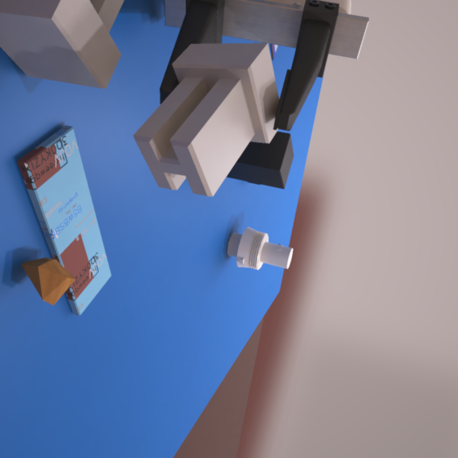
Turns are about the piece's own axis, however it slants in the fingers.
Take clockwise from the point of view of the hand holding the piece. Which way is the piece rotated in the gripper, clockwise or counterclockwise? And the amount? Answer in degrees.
19° clockwise
